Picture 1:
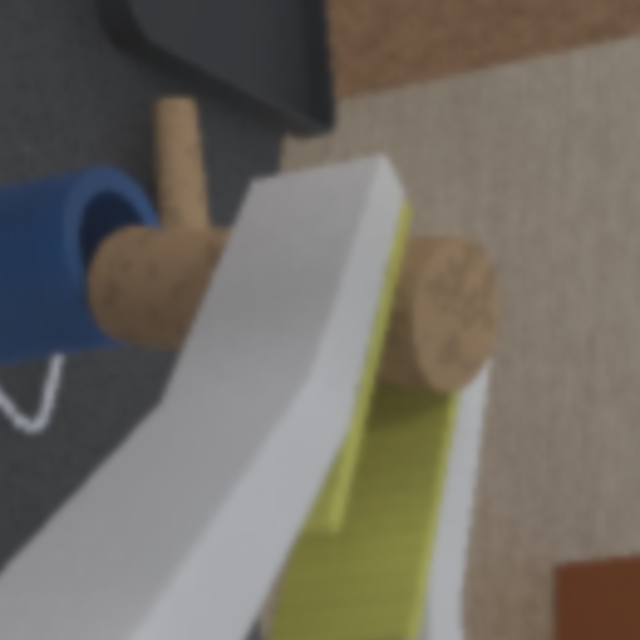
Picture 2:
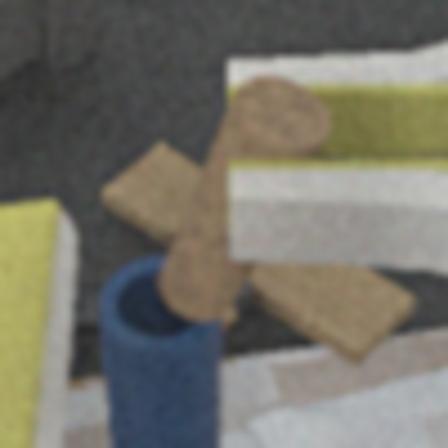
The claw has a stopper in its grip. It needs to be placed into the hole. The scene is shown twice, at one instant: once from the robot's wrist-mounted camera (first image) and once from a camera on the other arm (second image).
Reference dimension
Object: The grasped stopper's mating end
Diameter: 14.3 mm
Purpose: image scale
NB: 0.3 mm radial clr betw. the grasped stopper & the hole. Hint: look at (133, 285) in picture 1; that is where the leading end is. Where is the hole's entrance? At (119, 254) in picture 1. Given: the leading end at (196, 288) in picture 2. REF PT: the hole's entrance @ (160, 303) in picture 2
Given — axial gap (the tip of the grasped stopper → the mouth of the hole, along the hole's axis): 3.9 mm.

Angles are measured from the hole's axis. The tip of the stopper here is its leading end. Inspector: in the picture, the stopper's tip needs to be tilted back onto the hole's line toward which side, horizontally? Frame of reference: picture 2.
Right
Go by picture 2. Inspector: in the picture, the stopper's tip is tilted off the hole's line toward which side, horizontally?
Left
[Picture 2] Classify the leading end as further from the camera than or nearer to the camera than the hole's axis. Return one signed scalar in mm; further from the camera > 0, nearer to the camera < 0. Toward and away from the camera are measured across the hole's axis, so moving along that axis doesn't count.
-0.4
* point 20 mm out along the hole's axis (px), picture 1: (276, 223)
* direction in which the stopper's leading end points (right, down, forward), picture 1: [-0.88, -0.08, 0.47]
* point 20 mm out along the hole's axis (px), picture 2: (157, 221)
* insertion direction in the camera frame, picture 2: [0.04, 0.76, 0.65]
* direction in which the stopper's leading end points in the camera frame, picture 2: [-0.27, 0.72, 0.64]
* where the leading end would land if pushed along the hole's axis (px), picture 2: (196, 304)
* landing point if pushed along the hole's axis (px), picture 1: (102, 290)
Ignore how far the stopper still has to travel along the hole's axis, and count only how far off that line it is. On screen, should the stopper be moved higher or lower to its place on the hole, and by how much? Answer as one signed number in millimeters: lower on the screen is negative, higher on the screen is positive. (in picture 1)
+3.7 mm
